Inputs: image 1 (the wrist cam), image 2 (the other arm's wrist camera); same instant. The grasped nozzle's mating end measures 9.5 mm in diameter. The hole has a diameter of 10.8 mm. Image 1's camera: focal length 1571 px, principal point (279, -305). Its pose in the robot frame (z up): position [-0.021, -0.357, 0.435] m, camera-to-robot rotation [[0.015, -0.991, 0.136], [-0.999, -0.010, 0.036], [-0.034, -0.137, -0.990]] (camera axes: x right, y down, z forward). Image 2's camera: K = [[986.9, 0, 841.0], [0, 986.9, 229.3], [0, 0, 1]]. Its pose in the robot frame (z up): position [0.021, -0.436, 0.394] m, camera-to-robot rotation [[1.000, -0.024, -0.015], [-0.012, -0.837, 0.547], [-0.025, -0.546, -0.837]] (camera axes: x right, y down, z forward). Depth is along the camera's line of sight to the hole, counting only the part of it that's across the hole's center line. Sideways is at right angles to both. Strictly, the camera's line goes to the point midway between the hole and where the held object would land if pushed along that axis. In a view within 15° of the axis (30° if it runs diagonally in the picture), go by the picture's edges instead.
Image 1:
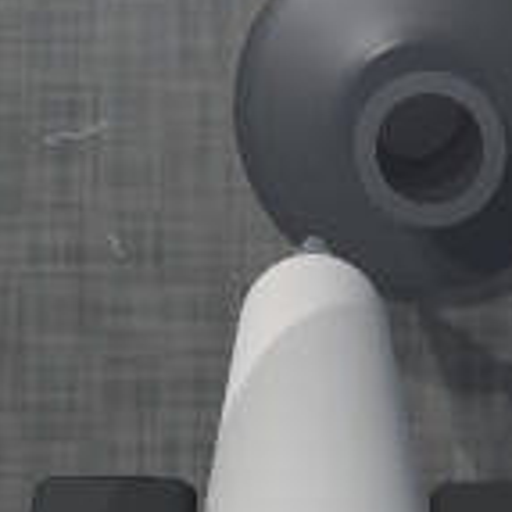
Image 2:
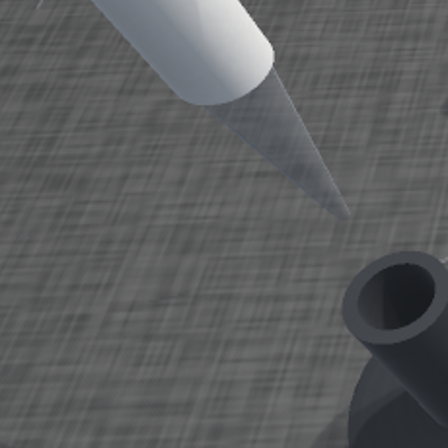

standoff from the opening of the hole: 3.9 mm
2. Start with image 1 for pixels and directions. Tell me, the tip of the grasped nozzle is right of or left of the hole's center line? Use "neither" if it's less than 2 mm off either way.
left
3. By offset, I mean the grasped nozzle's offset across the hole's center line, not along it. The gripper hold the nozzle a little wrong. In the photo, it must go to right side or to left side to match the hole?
Right side
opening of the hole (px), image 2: (396, 296)
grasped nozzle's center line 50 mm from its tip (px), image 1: (313, 405)
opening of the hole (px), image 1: (429, 148)
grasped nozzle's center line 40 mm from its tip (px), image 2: (181, 16)
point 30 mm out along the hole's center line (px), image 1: (452, 204)
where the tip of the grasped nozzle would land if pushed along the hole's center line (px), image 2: (355, 229)
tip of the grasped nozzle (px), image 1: (313, 246)
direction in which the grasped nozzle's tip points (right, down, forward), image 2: [0.02, 0.54, 0.84]
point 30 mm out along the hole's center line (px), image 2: (292, 169)
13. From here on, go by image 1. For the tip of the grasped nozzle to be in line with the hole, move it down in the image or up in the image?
up
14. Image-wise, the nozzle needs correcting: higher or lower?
Higher
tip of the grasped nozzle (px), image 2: (343, 215)
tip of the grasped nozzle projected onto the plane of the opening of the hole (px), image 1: (313, 238)
